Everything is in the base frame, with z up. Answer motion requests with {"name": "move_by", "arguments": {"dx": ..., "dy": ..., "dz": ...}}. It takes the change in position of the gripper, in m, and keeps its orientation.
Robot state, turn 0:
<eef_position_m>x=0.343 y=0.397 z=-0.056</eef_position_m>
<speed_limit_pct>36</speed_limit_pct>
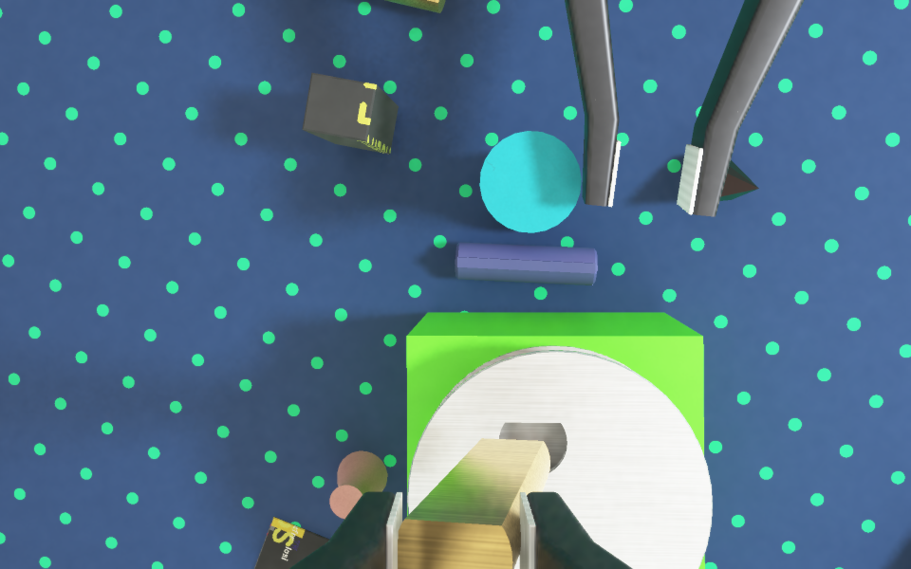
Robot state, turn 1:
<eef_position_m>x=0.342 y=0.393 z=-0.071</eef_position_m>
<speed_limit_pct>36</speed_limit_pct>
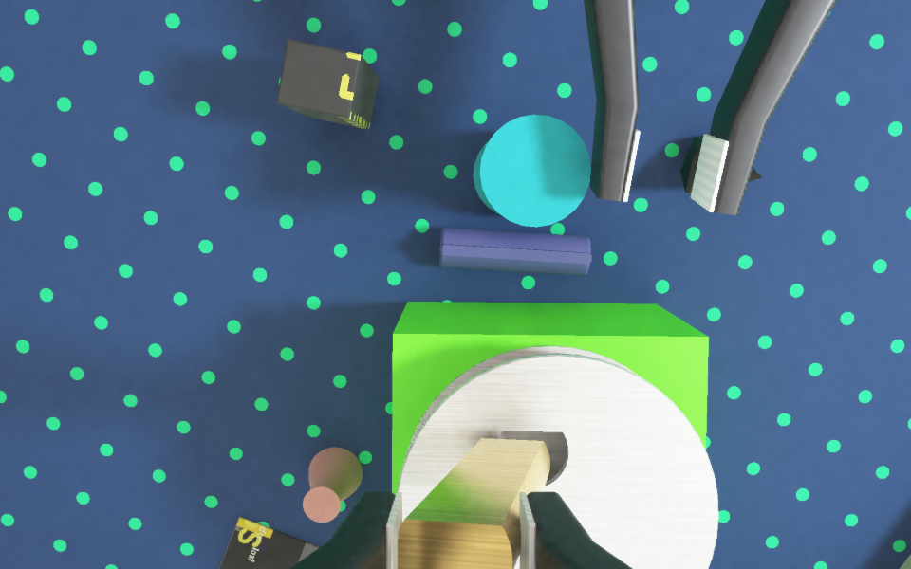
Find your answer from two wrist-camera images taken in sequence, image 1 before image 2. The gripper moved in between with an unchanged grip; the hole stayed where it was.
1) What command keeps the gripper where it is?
{"name": "move_by", "arguments": {"dx": 0.000, "dy": 0.000, "dz": 0.000}}
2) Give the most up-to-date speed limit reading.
36%
